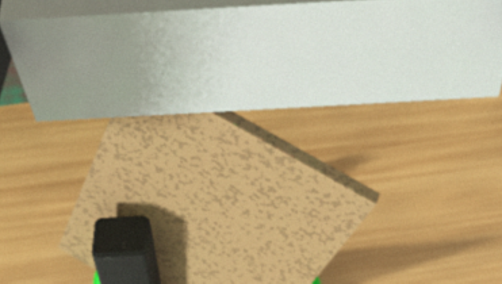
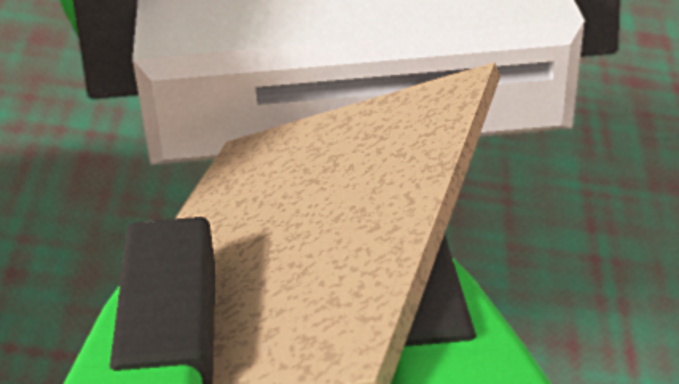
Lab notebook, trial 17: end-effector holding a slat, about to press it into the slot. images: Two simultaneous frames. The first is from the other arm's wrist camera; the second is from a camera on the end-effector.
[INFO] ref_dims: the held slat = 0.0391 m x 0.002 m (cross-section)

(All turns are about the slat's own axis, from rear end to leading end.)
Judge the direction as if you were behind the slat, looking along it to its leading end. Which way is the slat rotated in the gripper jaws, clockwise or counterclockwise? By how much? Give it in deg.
Counterclockwise, 24°

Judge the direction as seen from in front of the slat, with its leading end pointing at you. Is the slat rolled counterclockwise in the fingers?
No
